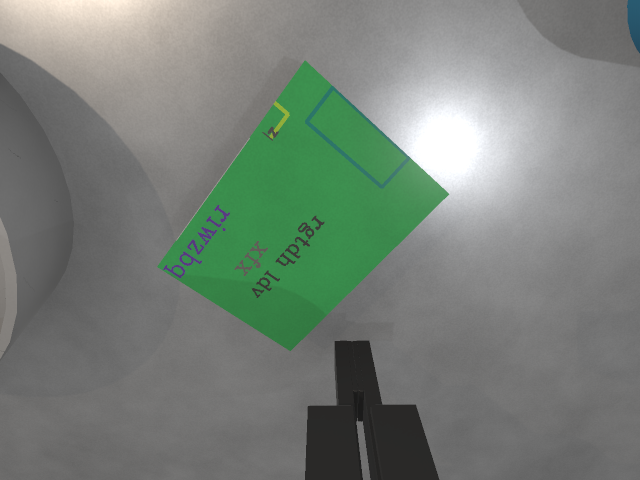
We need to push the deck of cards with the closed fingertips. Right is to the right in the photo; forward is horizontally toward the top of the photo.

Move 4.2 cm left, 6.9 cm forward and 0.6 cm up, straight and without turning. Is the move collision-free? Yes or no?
No

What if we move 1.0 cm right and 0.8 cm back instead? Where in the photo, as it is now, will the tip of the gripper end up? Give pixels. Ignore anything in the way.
(371, 367)
